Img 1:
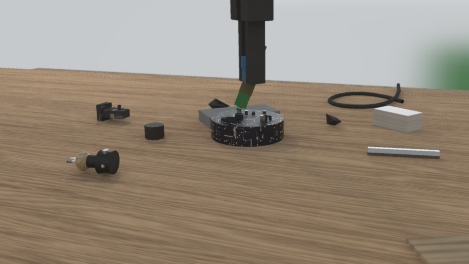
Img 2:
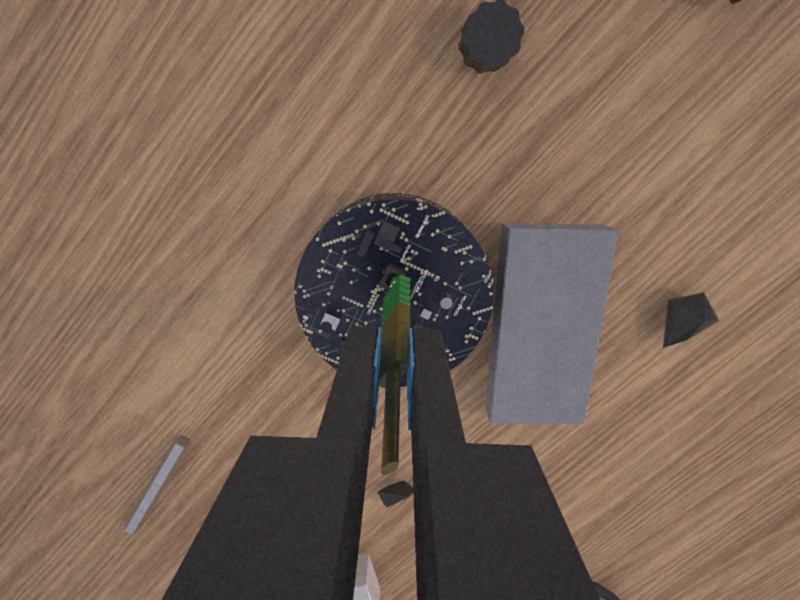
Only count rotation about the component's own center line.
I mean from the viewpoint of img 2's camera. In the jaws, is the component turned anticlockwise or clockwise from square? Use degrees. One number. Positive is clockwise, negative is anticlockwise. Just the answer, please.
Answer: +26

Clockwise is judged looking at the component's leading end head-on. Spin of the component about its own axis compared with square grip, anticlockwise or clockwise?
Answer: anticlockwise

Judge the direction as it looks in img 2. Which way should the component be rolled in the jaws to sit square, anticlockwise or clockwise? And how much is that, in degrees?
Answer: 26° anticlockwise
